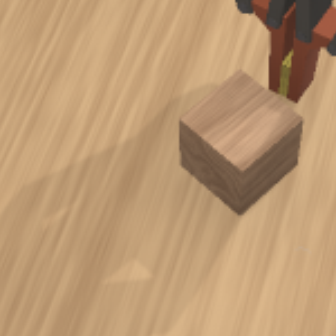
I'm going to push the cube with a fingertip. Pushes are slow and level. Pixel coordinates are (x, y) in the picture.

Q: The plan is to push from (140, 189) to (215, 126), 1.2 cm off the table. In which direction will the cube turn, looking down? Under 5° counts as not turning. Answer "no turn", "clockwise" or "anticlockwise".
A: clockwise
